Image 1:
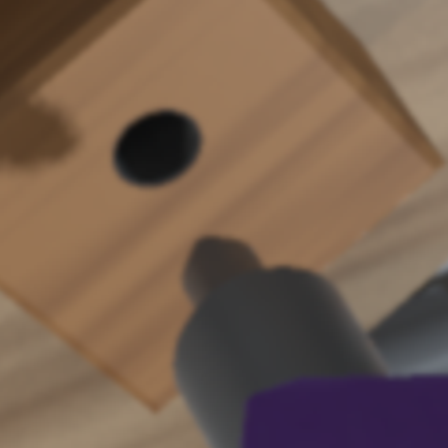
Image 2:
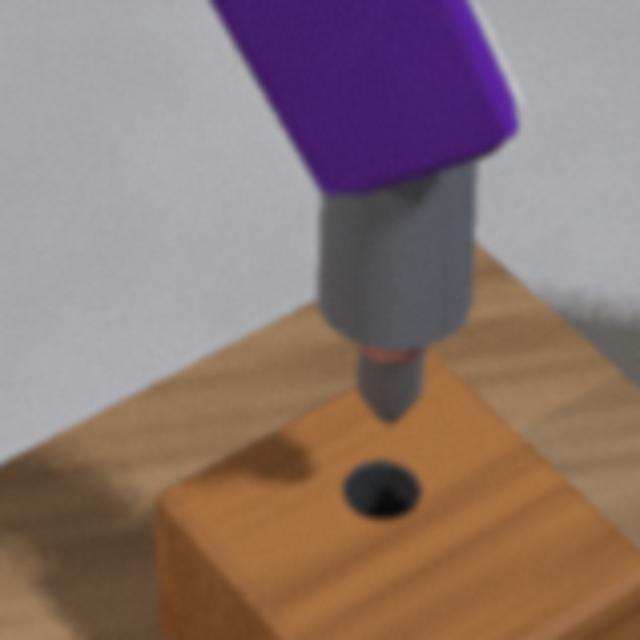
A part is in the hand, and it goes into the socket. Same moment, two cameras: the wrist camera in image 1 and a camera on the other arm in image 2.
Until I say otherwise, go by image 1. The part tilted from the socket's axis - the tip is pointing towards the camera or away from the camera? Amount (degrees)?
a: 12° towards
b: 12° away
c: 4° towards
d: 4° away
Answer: d

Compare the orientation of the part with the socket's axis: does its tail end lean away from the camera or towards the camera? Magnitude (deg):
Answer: 4° towards

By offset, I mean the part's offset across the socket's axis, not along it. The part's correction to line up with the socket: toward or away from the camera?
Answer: Toward

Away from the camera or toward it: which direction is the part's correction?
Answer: Toward the camera.
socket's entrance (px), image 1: [157, 148]
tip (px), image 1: [206, 248]
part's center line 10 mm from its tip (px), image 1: [263, 346]
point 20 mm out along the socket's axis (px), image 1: [269, 356]
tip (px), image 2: [389, 415]
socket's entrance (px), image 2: [381, 490]
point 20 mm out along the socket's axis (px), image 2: [393, 279]
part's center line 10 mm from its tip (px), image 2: [394, 297]
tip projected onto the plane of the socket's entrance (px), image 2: [384, 502]
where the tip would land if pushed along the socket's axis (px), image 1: [160, 163]

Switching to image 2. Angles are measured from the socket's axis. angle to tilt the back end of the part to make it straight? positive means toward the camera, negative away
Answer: +4°

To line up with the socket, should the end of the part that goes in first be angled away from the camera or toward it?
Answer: away

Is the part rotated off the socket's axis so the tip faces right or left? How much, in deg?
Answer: 1° right
